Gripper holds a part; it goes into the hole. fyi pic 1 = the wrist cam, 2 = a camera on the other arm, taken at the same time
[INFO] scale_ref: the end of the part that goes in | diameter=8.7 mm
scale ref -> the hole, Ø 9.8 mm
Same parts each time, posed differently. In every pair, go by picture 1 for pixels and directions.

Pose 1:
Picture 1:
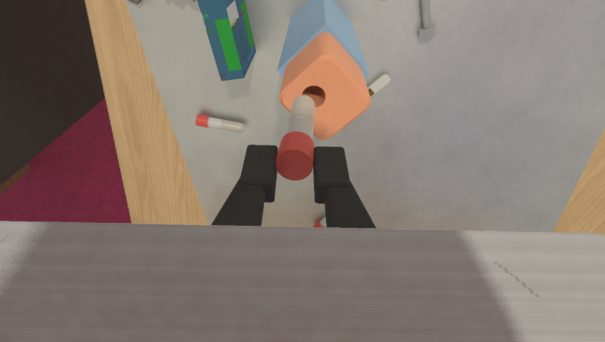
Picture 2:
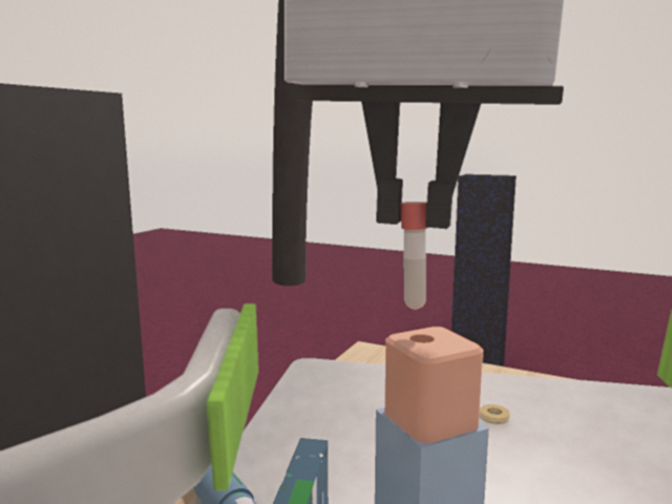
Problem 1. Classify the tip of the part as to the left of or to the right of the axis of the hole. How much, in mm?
Left, 4 mm

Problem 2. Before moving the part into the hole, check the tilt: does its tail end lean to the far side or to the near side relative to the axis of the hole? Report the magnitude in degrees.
Near side, 2°
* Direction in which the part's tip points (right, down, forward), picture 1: [0.08, -0.57, 0.82]

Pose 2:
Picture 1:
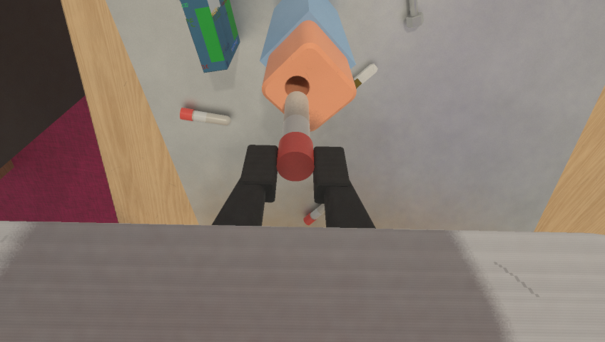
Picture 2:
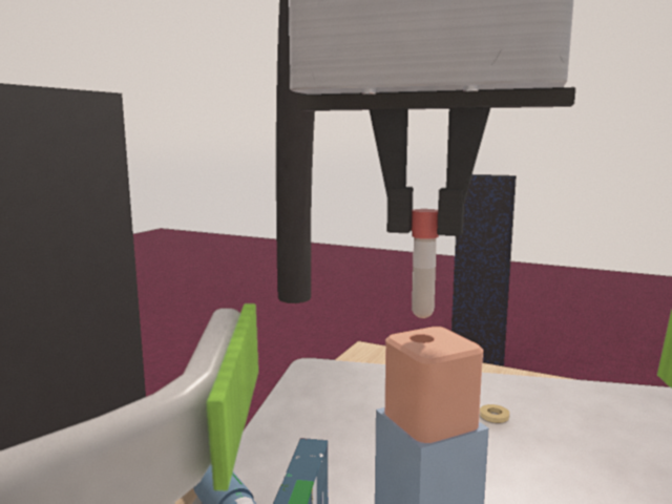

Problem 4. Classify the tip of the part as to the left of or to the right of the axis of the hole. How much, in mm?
0 mm

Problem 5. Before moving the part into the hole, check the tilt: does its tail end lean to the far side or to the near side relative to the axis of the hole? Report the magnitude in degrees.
0°
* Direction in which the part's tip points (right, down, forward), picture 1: [0.00, -0.61, 0.79]

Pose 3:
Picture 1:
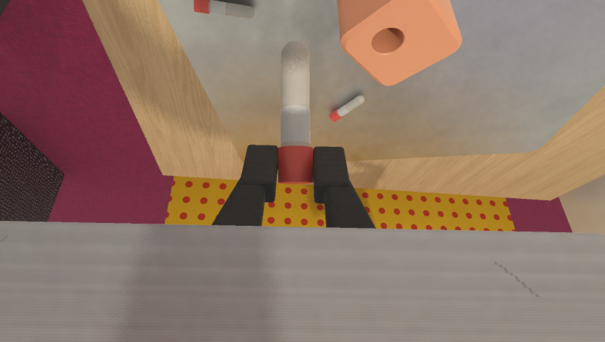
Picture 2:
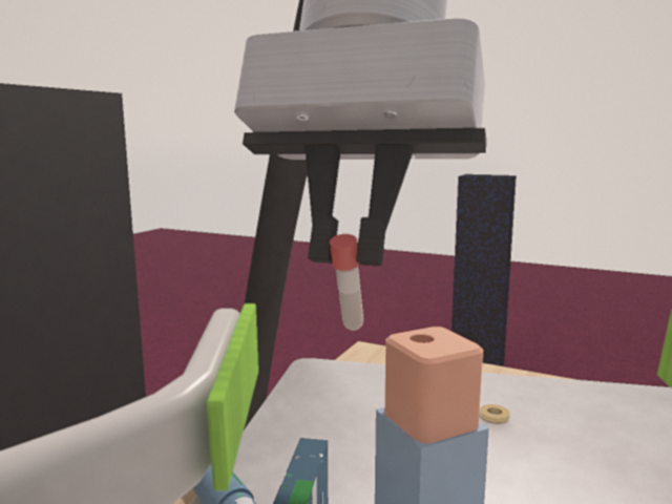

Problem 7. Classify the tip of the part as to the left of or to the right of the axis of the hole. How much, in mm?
Left, 28 mm

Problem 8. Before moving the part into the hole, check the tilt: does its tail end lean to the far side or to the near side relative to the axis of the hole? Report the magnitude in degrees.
Far side, 22°
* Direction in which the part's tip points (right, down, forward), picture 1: [-0.01, -0.99, 0.10]
